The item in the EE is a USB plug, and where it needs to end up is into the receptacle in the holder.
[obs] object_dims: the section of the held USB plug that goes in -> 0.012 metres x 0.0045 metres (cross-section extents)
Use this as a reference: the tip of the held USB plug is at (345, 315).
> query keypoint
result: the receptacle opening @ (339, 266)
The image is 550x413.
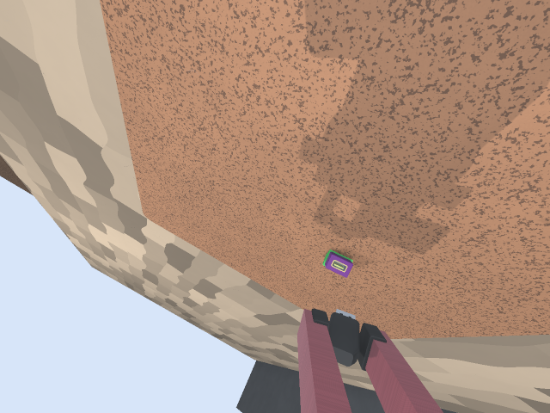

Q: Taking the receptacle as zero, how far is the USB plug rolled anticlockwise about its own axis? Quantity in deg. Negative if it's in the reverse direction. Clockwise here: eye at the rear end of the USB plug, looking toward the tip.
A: 9.7
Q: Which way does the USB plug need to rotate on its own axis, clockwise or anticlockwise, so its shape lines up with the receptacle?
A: clockwise
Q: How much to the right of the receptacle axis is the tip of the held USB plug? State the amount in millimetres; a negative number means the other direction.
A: -5.2
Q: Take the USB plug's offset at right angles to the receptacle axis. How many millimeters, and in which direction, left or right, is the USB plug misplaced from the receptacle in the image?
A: 5.2 mm, left
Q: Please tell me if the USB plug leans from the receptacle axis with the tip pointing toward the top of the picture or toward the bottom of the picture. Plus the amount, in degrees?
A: down, 0.2°
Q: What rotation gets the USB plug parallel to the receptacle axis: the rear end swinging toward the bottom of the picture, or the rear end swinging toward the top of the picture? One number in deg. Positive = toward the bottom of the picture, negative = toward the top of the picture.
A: 0.2
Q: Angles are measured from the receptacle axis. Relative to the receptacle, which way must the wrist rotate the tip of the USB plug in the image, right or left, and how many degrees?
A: Left, 9.8 degrees
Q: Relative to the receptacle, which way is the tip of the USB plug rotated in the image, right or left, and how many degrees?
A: Right, 9.8 degrees
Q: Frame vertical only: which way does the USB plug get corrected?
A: Toward the top
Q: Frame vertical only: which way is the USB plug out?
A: Toward the bottom
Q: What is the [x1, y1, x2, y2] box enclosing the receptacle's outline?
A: [331, 260, 346, 271]
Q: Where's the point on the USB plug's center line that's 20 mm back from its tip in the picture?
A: (343, 329)
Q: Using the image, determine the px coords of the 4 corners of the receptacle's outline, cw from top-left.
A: (334, 260), (346, 266), (344, 271), (331, 265)
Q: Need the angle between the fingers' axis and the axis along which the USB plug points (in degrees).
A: 13.9°
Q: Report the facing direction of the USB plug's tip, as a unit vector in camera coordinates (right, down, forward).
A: [0.30, -0.01, 0.96]
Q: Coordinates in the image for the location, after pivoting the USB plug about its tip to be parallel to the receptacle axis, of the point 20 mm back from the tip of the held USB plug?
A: (349, 329)
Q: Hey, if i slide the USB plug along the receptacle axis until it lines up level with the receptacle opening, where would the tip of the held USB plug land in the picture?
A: (333, 277)
